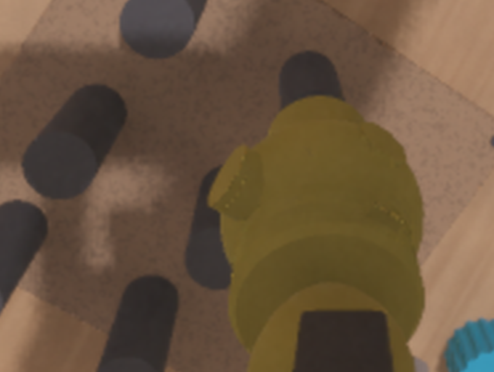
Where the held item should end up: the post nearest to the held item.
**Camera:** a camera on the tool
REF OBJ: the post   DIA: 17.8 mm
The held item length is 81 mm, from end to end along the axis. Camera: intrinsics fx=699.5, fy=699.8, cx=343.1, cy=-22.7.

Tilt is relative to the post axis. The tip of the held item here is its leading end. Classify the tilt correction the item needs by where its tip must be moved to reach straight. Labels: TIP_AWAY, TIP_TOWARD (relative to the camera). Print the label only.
TIP_AWAY
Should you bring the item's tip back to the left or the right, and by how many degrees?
The left, 3°
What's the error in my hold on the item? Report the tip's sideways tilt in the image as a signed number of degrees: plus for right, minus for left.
3°
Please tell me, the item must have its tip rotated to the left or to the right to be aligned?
To the left.
